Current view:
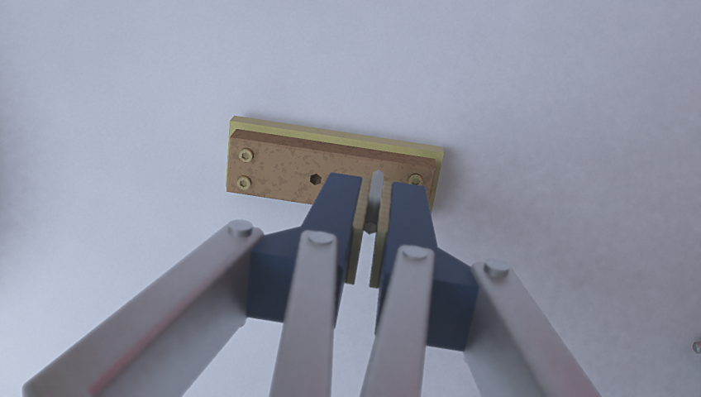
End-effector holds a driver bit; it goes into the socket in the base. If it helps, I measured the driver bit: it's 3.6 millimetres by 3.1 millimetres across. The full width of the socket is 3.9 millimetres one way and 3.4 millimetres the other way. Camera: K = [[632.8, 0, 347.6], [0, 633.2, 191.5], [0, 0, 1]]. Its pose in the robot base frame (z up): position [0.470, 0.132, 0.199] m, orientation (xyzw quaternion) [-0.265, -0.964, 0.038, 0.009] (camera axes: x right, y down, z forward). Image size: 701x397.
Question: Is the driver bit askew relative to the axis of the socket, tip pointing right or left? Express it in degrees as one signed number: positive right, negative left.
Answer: 2

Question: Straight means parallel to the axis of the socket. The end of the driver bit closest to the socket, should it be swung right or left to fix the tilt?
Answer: It should be swung left.

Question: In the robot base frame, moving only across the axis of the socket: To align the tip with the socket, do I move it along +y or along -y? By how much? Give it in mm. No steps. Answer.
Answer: -y, 6 mm

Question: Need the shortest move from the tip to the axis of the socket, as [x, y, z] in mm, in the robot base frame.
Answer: [18.5, -5.9, -3.7]

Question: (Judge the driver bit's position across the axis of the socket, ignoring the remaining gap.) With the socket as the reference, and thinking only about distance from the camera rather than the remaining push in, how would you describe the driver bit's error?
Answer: Closer to the camera than the target

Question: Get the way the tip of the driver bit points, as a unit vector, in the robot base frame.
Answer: [-0.30, -0.33, -0.90]

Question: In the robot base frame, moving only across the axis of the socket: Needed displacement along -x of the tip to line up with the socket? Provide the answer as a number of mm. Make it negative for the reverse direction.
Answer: -18

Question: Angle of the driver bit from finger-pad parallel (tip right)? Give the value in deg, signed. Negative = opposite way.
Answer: 0

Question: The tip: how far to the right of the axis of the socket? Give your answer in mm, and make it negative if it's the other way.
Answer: 18

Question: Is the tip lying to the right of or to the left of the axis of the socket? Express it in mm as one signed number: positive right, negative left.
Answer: 18

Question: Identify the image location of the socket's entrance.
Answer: [315, 179]

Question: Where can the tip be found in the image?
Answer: [378, 175]

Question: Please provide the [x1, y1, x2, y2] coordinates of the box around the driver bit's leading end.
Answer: [372, 169, 383, 181]

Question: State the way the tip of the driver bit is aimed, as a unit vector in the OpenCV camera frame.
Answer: [0.09, -0.36, 0.93]

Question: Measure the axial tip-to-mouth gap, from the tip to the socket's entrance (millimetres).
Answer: 10 mm

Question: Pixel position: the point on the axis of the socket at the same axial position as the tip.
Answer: [311, 192]

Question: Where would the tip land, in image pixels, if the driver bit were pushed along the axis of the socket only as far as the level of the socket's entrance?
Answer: [379, 163]

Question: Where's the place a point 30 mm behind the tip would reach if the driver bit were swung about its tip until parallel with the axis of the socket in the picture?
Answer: [374, 221]

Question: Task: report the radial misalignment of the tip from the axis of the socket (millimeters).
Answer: 20 mm
